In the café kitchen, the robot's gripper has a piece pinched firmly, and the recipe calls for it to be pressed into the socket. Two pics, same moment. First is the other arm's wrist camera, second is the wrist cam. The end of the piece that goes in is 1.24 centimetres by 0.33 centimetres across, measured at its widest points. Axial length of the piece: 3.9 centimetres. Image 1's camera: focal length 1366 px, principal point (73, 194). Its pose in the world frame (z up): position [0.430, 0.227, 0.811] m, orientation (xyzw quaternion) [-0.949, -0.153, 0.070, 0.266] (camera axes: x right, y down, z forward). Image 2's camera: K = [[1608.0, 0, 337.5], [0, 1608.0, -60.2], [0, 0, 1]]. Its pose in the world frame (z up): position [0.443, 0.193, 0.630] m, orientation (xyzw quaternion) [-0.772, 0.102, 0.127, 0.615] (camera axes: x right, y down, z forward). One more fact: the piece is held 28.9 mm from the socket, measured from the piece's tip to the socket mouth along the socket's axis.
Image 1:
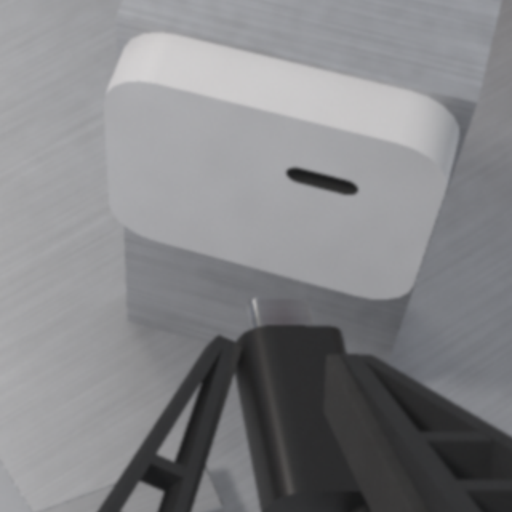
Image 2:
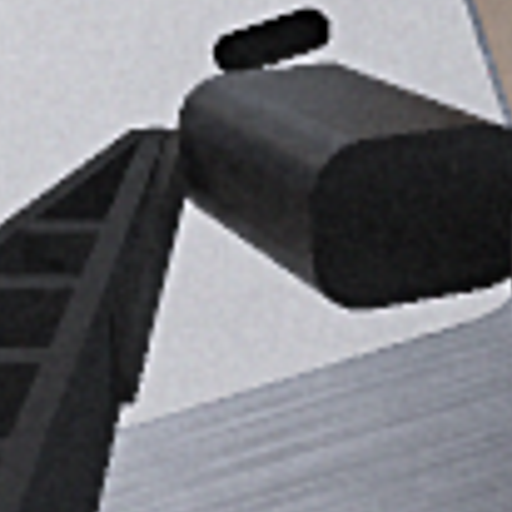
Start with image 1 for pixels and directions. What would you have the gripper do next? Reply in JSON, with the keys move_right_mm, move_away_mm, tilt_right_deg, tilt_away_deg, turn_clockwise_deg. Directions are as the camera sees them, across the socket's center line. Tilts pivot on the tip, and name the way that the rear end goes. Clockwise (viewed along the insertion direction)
{"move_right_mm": 1.5, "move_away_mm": 0.6, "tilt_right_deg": -26, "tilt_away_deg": 0, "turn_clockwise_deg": -19}
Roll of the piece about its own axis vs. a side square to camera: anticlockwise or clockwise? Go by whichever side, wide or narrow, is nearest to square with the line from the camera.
clockwise
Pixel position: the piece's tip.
(277, 302)
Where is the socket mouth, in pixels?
(321, 181)
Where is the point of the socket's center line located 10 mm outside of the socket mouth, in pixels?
(309, 223)
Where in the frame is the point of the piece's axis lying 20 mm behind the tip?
(298, 401)
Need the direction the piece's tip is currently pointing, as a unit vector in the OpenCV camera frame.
[-0.11, -0.85, 0.51]
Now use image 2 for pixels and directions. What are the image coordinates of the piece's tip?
(244, 121)
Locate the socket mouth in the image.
(271, 41)
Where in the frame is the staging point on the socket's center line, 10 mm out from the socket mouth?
(268, 67)
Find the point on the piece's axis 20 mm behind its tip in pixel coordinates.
(326, 164)
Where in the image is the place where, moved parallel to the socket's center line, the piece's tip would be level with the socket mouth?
(258, 40)
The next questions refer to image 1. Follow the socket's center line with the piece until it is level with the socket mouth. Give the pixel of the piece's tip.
(314, 177)
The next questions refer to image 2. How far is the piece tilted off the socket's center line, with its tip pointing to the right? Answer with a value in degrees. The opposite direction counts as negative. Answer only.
-23
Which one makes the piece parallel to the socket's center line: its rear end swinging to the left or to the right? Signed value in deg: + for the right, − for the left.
-23
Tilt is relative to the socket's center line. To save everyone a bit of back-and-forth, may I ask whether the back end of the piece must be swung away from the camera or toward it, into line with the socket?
Away
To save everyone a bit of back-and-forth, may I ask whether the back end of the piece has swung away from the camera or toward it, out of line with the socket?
Toward
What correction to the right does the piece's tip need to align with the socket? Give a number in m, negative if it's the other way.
0.0016
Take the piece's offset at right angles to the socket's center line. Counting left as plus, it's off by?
1.6 mm
